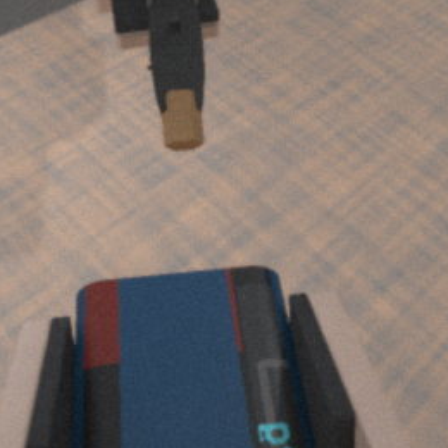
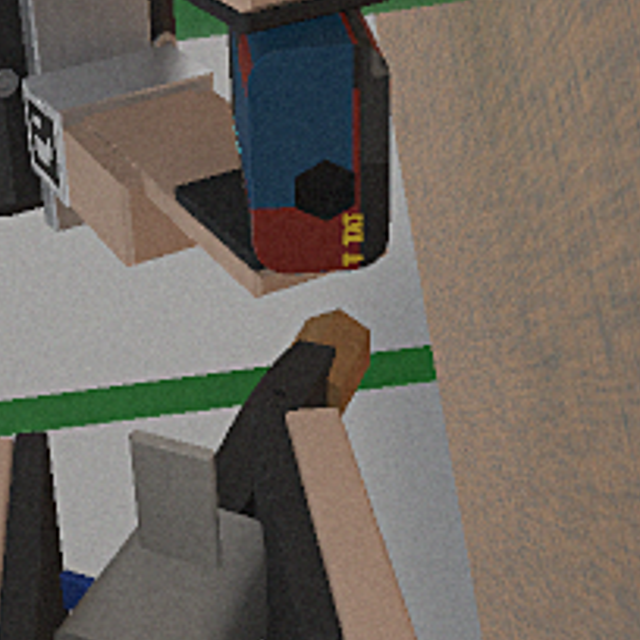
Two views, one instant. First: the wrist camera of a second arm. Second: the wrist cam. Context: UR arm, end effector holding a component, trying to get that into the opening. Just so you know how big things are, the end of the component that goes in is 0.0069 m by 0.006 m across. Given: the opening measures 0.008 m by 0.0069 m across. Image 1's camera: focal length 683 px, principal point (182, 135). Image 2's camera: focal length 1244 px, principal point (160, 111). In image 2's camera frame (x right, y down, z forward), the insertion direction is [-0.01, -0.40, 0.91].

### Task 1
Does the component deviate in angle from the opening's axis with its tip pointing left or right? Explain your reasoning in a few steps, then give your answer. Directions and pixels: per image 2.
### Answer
Tip at (339, 338)
30 mm back along its center line: (207, 569)
If it were straight, that would be at (402, 585)
The difference has a component of 186.9 px left
At about 14.13 px/mm, that's 186.9 / 14.13 = 13.2 mm
Its tail end leans asin(13.2 / 30) = 26° that way, so its tip points right
Answer: right

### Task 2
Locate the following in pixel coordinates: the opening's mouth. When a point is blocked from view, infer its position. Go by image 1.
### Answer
(203, 303)

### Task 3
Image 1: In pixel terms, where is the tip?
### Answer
(184, 145)

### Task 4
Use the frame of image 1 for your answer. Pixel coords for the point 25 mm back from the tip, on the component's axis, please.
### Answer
(173, 14)

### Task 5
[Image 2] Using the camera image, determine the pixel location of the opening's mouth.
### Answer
(325, 190)

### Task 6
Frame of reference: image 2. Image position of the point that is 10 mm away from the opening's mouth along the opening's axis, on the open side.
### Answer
(338, 234)

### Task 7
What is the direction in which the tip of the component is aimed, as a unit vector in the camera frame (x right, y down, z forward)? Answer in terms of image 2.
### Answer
[0.43, -0.41, 0.80]

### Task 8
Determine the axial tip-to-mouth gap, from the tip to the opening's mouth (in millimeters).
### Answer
29.1 mm

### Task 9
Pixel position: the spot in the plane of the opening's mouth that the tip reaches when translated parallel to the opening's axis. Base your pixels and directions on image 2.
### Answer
(302, 191)

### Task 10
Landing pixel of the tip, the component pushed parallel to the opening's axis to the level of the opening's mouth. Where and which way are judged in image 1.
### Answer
(201, 293)

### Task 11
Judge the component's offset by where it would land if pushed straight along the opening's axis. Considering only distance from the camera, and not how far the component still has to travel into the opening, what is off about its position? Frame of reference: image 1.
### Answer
It is too close to the camera

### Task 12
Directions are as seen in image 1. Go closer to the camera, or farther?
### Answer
Farther.
